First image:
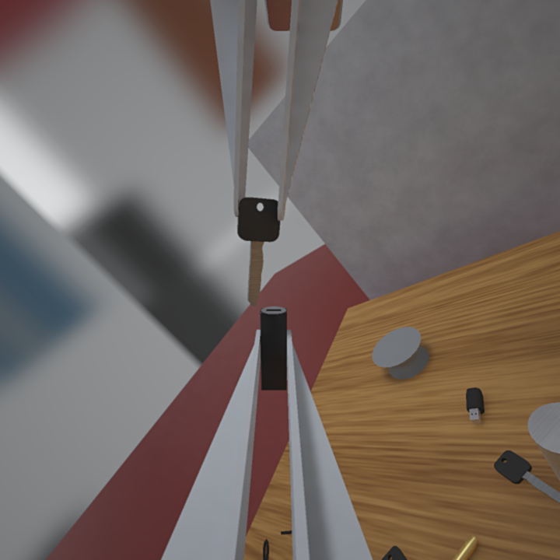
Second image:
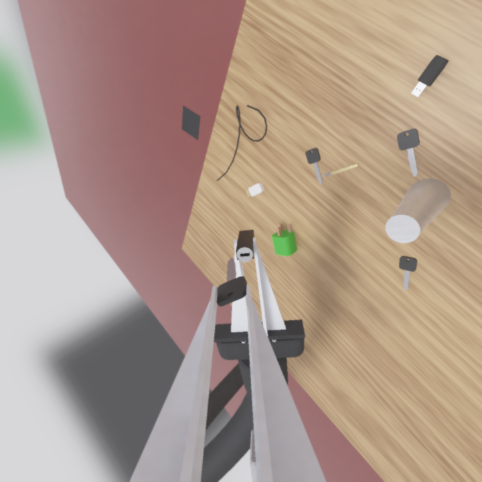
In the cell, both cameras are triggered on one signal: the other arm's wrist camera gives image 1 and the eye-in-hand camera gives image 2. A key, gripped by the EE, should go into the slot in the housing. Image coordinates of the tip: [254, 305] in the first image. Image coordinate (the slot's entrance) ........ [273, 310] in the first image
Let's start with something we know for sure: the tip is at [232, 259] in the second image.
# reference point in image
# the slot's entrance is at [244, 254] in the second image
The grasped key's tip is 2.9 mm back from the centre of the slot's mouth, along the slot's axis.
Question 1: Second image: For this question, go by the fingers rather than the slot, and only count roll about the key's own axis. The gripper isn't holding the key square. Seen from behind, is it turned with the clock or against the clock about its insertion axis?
It's turned against the clock.
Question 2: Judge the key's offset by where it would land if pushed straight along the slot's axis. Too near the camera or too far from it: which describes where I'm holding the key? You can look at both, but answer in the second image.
Too far from it.
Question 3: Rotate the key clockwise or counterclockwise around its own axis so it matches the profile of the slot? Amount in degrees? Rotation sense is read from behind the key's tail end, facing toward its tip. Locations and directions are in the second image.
Hard to tell from this view: somewhere between 32° clockwise and 2° clockwise. A closer look or another angle would help.
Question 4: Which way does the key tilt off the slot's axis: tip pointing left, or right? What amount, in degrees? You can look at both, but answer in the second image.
4° left
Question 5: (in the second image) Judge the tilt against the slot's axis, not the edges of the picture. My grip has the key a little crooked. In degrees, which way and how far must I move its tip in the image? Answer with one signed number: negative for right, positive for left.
-4°
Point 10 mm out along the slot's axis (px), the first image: [273, 291]
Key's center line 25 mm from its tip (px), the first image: [256, 258]
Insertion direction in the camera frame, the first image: [0.00, 0.98, 0.20]
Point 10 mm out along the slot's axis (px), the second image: [244, 260]
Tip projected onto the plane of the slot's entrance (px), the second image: [232, 257]
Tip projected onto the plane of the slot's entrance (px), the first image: [254, 311]
